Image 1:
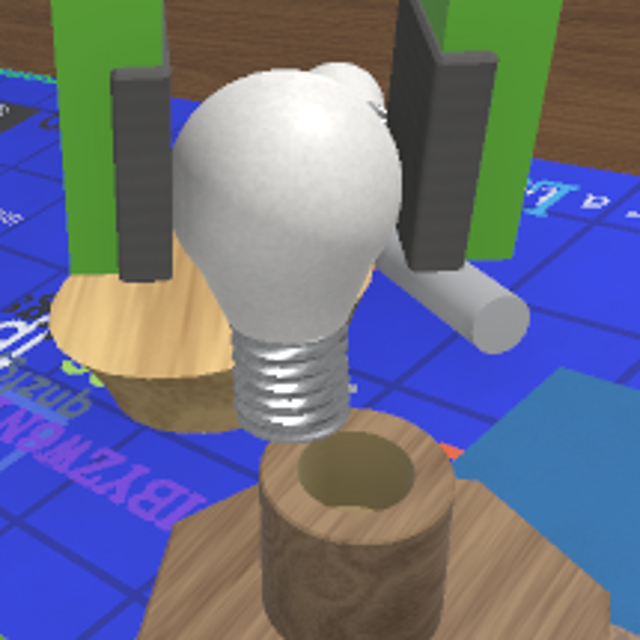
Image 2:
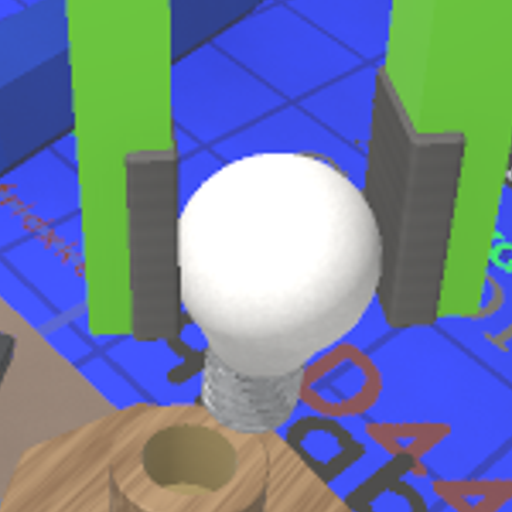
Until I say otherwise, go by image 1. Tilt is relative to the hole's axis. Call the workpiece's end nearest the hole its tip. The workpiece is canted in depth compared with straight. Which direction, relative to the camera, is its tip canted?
Toward the camera
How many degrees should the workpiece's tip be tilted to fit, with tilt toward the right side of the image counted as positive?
-2°
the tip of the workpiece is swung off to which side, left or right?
right
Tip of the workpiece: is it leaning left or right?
Right.
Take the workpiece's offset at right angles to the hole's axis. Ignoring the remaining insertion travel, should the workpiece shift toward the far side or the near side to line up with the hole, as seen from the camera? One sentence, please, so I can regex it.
It should shift toward the far side.
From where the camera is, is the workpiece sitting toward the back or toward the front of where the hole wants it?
front
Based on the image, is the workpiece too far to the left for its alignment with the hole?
Yes
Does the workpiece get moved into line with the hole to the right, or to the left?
right
